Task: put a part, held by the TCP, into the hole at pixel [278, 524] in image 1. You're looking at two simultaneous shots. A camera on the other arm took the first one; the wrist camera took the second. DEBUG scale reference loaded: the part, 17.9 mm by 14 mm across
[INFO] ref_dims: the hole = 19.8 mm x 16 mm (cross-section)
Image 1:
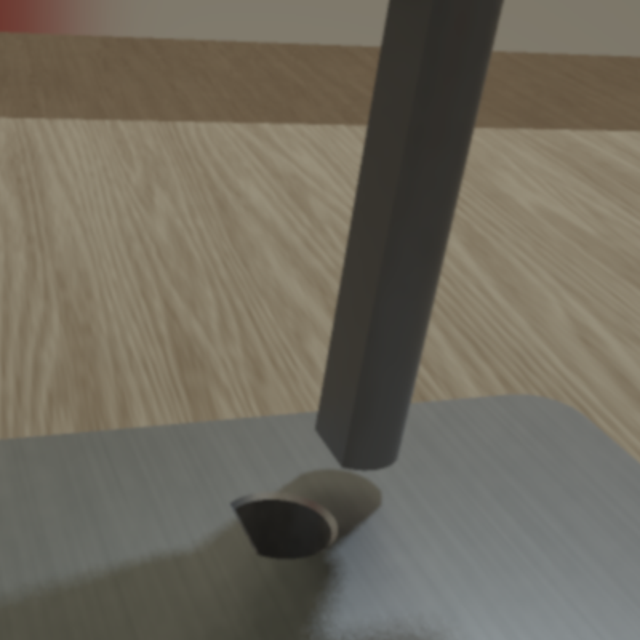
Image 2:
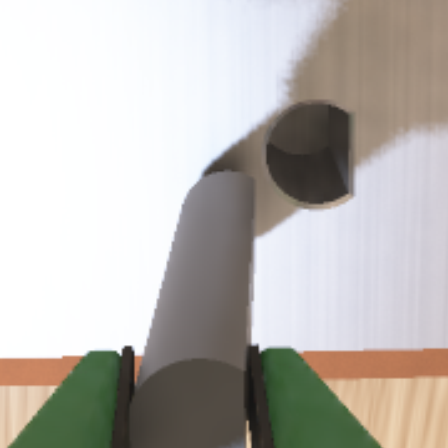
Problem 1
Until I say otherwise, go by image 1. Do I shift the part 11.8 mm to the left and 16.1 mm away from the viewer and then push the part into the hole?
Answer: Not yet. That move goes the wrong way. Swing the part's back end 2 deg to the left, pivoting on its tip. Shift the part 11.8 mm to the left and 16.1 mm toward the viewer. Then slide it straight in.
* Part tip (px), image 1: (352, 446)
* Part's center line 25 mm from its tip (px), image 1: (377, 322)
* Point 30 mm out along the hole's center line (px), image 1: (295, 375)
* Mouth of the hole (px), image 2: (317, 155)
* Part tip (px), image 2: (228, 217)
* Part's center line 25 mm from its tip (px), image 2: (223, 255)
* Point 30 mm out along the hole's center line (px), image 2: (331, 191)
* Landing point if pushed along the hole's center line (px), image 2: (227, 205)
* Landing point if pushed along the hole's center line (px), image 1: (346, 486)
